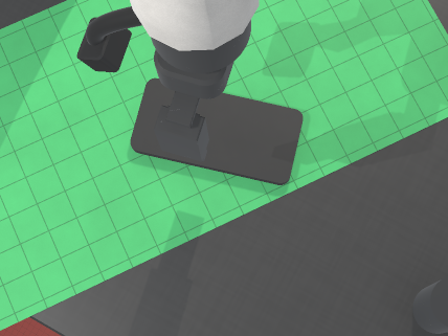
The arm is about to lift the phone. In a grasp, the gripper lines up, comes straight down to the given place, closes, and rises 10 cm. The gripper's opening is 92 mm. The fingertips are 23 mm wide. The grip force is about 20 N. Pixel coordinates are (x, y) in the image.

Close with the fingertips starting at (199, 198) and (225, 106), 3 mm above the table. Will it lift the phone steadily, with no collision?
No.
